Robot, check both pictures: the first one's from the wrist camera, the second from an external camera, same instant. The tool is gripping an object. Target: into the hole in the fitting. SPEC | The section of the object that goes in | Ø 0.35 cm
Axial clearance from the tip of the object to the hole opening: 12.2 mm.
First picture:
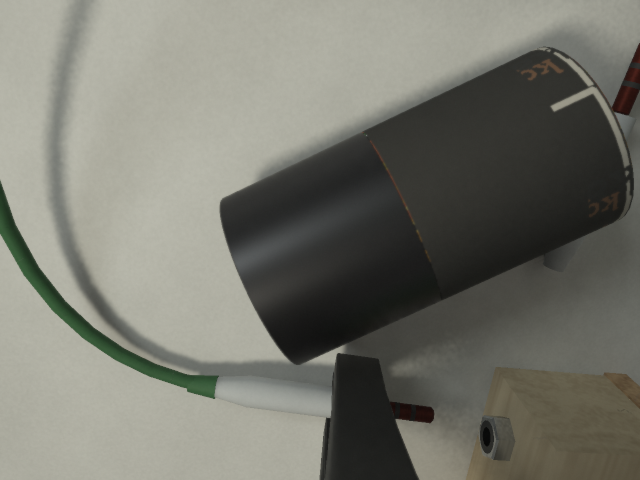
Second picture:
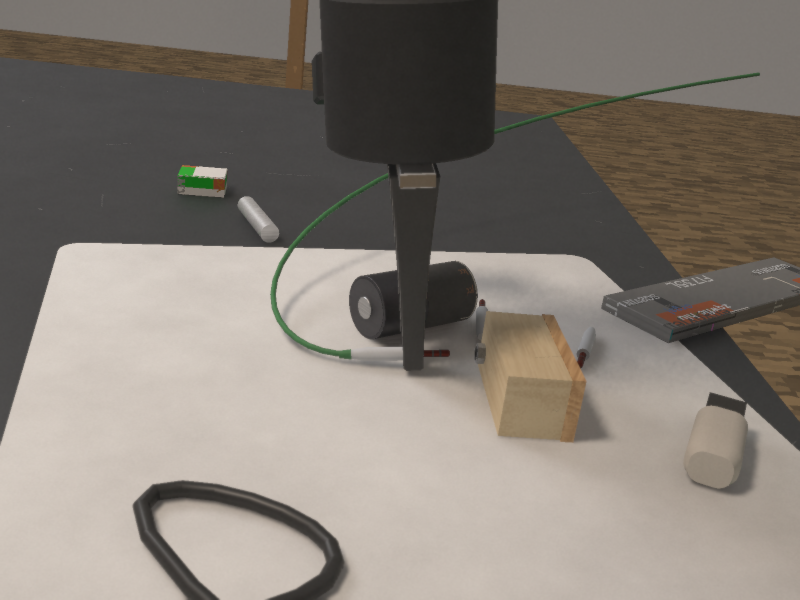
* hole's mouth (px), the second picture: (475, 353)
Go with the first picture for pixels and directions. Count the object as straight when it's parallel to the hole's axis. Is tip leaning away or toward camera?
toward
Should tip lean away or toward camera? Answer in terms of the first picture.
away
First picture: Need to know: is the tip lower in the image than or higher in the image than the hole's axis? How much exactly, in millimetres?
higher, 3.7 mm
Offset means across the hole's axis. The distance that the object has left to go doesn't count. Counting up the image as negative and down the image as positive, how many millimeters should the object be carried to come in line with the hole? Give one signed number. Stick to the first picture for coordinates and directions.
+3.7 mm
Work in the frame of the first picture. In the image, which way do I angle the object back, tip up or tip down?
Tip up
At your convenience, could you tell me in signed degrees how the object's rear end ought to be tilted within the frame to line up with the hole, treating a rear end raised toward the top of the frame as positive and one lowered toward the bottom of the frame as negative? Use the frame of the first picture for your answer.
-3°
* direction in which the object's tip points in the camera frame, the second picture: [1.00, -0.01, 0.05]
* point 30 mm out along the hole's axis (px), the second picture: (414, 348)
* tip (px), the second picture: (449, 353)
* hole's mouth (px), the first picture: (486, 436)
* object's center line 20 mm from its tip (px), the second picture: (408, 353)
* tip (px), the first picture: (432, 415)
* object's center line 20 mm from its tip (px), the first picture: (342, 403)
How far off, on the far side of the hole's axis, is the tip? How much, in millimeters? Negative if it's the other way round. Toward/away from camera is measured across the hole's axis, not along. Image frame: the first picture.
0.4
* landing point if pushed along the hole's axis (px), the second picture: (474, 355)
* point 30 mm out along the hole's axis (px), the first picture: (353, 428)
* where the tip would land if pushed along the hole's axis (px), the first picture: (485, 418)
